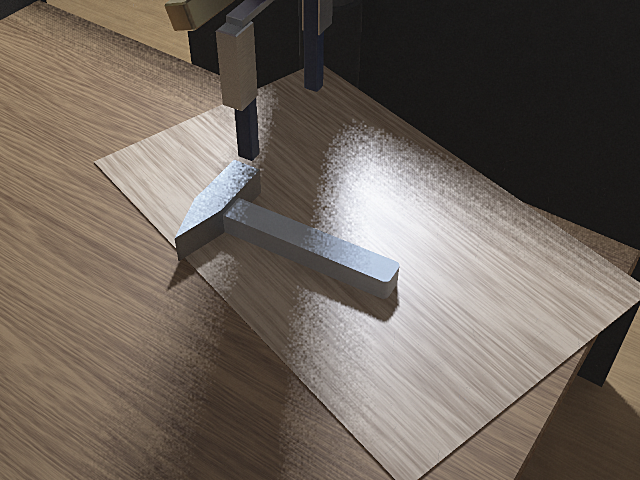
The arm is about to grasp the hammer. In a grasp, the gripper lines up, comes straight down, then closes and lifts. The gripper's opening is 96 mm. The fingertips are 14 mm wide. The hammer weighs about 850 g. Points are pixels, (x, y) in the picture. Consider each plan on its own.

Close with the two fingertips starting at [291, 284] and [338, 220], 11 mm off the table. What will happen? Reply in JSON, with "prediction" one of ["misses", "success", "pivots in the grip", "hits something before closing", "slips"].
{"prediction": "pivots in the grip"}

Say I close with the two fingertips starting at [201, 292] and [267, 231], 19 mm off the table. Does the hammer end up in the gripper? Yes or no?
No
